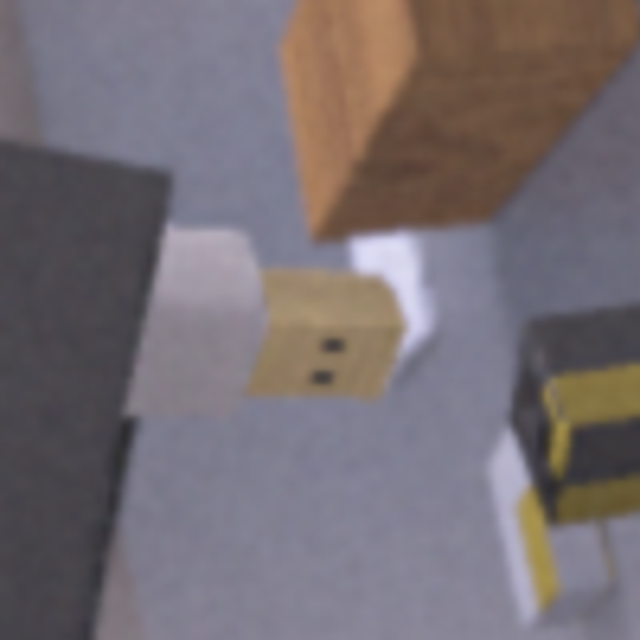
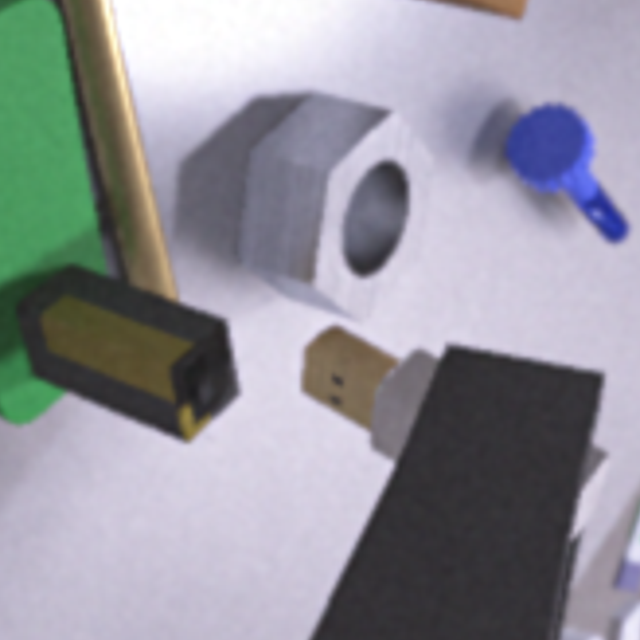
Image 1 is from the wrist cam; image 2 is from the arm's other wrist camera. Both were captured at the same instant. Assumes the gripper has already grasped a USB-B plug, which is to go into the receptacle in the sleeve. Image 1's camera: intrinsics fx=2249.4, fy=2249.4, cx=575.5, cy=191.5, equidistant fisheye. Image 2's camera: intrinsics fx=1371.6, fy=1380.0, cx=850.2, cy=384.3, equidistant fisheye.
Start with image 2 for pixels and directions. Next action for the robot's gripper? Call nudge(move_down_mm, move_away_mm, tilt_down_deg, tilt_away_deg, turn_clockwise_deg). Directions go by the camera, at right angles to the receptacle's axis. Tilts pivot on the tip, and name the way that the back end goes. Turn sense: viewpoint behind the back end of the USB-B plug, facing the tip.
nudge(8.1, -8.2, -9, -10, 1)
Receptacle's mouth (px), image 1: (535, 424)
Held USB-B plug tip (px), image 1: (385, 330)
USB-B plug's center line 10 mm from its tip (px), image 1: (265, 326)
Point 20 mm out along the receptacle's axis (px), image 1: (278, 461)
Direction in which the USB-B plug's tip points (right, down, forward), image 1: [0.90, 0.05, 0.43]
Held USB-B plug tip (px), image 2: (317, 353)
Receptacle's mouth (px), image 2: (208, 382)
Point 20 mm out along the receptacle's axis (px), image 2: (333, 430)
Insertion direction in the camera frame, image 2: [-0.94, -0.28, 0.18]
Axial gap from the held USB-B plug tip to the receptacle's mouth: 9.0 mm
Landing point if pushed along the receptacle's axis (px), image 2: (263, 334)
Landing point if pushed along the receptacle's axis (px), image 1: (495, 315)
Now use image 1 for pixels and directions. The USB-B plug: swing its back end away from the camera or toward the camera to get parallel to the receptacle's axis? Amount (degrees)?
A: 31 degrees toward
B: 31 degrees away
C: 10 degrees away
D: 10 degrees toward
C
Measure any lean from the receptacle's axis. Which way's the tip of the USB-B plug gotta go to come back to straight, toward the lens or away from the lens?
Toward
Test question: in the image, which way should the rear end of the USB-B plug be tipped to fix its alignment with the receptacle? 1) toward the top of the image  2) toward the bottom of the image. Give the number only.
2
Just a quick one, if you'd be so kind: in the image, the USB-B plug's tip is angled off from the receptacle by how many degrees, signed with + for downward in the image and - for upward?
+9°
